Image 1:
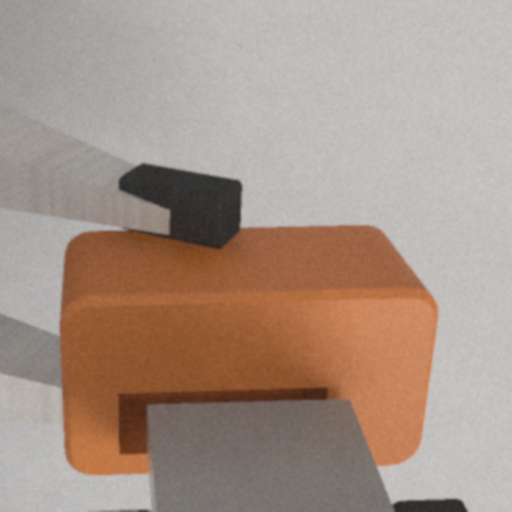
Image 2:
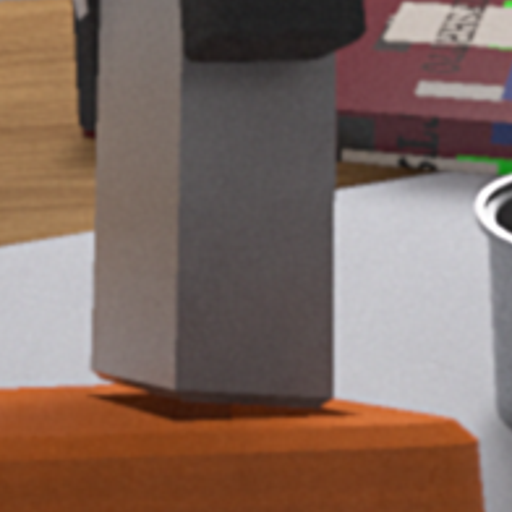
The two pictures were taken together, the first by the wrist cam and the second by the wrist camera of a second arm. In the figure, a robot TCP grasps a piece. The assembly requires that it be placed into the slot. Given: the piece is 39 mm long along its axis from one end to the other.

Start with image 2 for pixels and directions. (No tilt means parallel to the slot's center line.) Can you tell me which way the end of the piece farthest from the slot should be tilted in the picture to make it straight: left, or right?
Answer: Left

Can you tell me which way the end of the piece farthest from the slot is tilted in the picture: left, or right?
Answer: Right

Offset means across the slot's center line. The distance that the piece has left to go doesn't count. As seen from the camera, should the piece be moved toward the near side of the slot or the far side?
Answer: near

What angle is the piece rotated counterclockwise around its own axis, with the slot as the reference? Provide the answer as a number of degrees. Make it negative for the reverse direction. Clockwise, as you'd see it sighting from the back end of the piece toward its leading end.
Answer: 0

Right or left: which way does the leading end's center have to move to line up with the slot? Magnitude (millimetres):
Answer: 0.6 mm right
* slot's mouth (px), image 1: (222, 421)
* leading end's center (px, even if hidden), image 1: (246, 424)
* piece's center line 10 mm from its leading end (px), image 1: (257, 471)
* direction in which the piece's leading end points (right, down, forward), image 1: [-0.04, -0.44, 0.90]
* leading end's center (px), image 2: (196, 392)
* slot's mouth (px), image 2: (206, 403)
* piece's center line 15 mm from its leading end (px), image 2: (200, 181)
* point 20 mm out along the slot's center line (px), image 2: (187, 114)
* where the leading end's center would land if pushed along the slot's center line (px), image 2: (197, 400)
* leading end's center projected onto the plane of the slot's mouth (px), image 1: (246, 422)

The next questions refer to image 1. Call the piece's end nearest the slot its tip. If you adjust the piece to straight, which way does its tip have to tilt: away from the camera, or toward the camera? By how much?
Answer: Away from the camera, 5 degrees
